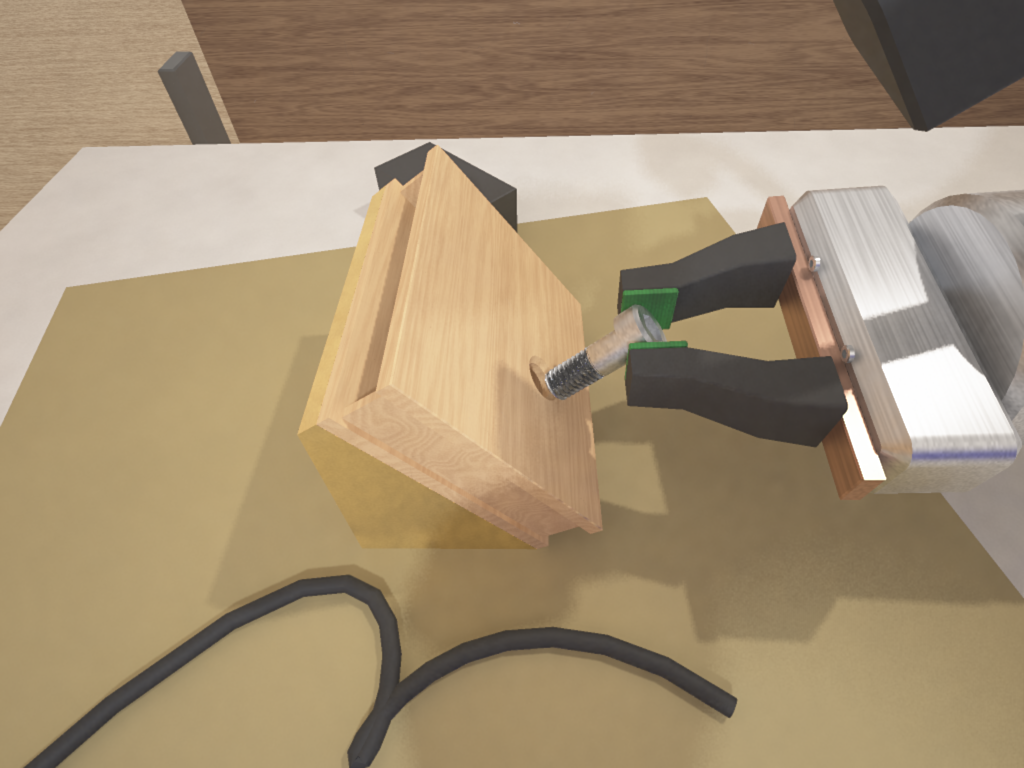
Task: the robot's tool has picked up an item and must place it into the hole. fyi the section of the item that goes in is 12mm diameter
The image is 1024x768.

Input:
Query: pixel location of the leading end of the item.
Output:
(554, 386)
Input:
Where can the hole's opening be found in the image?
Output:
(543, 377)
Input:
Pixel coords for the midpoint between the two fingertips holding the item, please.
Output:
(623, 336)
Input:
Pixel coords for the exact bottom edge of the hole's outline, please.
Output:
(551, 394)
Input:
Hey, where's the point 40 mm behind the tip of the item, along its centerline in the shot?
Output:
(651, 328)
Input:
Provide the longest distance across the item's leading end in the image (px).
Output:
32 px
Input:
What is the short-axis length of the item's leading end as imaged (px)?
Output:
15 px
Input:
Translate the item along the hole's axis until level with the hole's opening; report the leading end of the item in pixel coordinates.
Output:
(549, 388)
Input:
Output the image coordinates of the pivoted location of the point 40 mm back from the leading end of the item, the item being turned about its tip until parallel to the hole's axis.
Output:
(659, 339)
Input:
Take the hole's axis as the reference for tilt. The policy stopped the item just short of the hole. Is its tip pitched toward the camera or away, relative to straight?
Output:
Its tip is pitched away from the camera.
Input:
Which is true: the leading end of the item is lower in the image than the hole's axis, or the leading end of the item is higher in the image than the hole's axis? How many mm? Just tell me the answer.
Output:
lower, 4 mm
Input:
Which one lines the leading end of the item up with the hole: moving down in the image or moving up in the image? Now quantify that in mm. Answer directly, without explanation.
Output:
up, 4 mm
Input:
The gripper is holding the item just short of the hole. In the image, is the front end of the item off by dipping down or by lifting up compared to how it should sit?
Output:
down
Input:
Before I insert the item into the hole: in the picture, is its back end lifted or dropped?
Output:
Lifted
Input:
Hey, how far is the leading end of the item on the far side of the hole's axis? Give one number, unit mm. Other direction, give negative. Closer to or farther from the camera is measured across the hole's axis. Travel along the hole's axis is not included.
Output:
0
